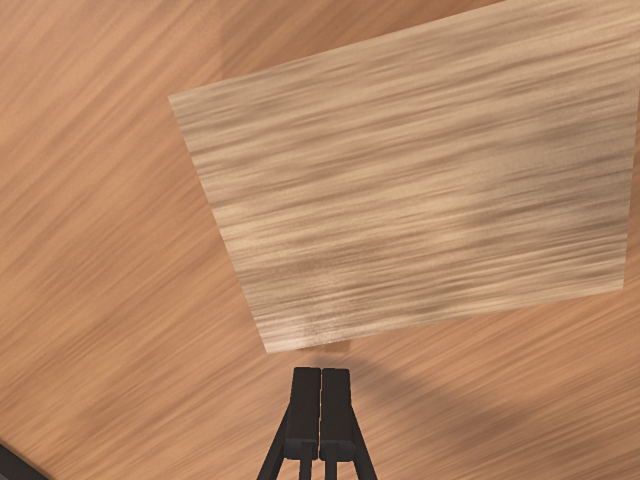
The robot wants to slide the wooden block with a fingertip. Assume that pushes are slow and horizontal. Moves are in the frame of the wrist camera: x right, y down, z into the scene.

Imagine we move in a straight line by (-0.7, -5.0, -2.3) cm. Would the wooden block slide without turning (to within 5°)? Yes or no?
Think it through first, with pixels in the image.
The push goes from (321, 376) to (299, 238).
In the image, it goes mostly up.
The center of mass is at (400, 176). Projected to the push's height, it's at (393, 166).
The push's line passes left of the center of mass.
Pushing up, left of the center of mass, turns it clockwise.
Answer: No

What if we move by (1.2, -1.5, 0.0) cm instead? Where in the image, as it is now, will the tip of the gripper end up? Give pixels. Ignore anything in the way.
(352, 335)

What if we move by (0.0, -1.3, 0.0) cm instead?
(321, 341)

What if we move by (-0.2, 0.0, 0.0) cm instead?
(315, 376)
